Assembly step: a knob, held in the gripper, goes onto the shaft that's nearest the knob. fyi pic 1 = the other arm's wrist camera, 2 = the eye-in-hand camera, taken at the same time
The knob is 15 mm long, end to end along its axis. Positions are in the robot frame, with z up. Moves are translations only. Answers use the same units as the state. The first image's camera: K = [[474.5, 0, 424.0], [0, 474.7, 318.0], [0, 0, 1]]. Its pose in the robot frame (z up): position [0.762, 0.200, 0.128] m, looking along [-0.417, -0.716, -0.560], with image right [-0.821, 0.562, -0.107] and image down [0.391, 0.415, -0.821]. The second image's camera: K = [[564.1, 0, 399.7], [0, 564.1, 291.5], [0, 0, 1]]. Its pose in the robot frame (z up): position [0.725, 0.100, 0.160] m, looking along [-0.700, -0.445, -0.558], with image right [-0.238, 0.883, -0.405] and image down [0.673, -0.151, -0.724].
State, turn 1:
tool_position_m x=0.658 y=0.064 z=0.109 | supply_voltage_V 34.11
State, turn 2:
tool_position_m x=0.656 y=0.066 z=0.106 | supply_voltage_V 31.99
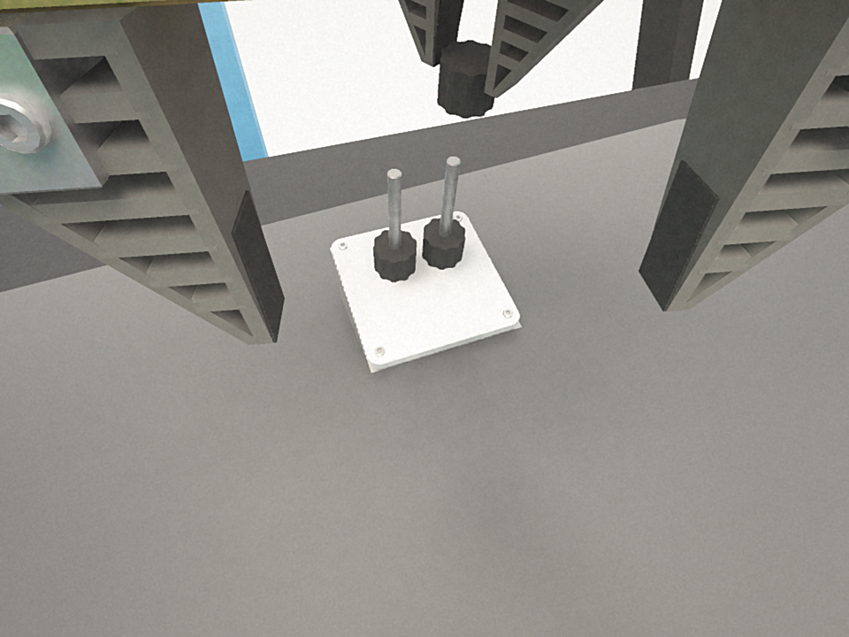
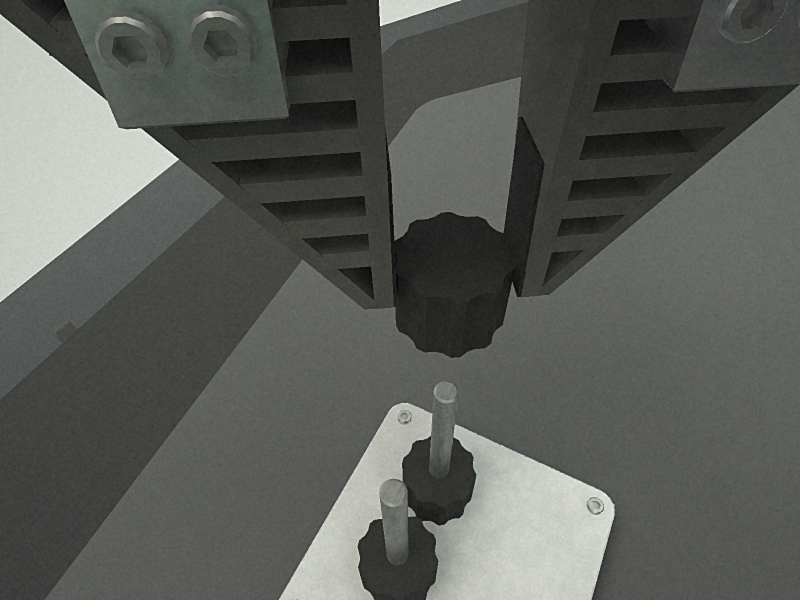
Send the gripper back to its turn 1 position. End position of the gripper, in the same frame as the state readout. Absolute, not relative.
x=0.658 y=0.064 z=0.109
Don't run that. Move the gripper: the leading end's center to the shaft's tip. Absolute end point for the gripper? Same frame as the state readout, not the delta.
x=0.656 y=0.057 z=0.084
